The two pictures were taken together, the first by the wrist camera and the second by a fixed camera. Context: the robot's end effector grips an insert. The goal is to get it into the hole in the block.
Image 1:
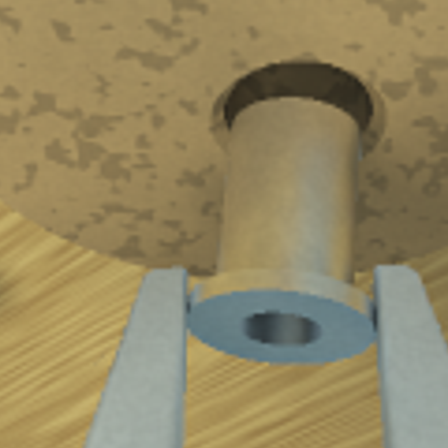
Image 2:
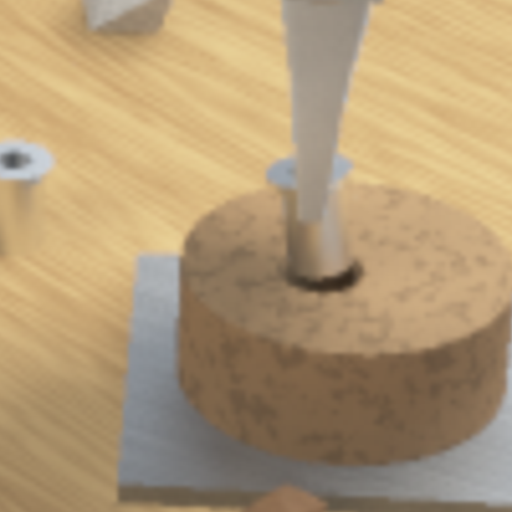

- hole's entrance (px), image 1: [298, 122]
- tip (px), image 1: [296, 132]
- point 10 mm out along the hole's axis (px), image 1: [301, 201]
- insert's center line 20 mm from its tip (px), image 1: [281, 319]
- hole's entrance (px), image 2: [320, 270]
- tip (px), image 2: [320, 263]
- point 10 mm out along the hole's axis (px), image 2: [323, 227]
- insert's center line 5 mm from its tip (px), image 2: [318, 241]
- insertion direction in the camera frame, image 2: [-0.02, 0.88, 0.47]
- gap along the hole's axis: 1.3 mm
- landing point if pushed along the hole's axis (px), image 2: [320, 269]
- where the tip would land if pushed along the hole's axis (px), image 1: [295, 122]

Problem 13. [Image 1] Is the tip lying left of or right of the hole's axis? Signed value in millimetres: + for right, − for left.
-0.3

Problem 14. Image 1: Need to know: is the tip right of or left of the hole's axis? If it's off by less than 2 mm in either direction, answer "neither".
neither

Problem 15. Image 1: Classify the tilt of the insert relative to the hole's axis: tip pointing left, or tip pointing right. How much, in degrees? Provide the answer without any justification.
right, 6°

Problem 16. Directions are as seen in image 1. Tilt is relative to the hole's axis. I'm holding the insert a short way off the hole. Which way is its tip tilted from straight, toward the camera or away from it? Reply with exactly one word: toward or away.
toward

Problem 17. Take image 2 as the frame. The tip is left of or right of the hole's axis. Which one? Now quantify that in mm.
0.0 mm
